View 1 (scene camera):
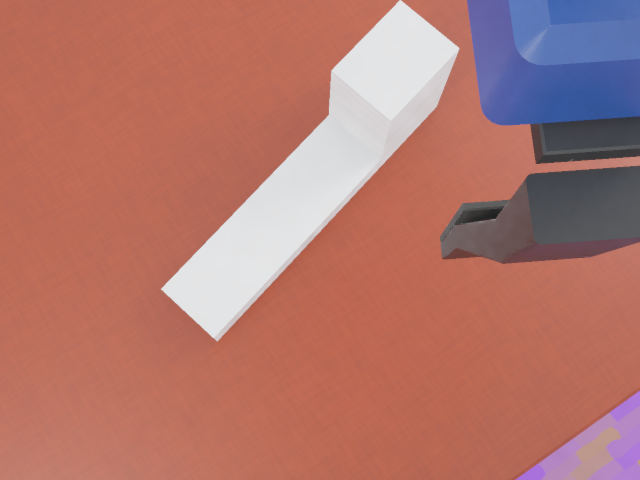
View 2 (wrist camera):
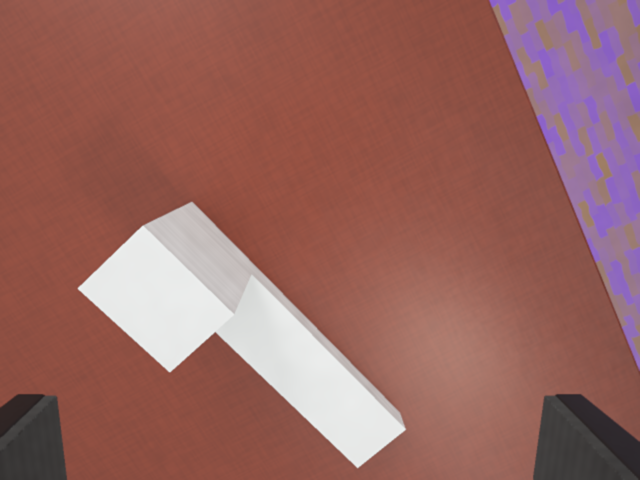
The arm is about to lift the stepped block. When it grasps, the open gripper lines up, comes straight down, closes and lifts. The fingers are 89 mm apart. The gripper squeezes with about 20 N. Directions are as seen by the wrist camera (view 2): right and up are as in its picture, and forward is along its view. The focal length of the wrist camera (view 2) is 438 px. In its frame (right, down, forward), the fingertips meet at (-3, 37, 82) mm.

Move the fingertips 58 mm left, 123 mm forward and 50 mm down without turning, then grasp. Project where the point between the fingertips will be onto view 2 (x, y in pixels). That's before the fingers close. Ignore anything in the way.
(189, 427)

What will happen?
The fingers miss it, and close on air.
